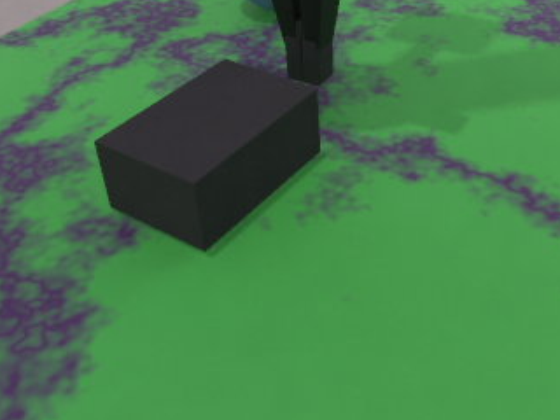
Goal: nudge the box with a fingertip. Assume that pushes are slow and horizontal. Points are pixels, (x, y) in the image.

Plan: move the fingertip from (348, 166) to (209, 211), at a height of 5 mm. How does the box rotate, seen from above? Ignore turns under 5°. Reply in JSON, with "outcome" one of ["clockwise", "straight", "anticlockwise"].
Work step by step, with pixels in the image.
In the image, it goes mostly left.
The center of mass is at (215, 146). Projected to the push's height, it's at (219, 170).
The push's line passes below the center of mass.
Pushing left, below the center of mass, turns it clockwise.
Answer: {"outcome": "clockwise"}
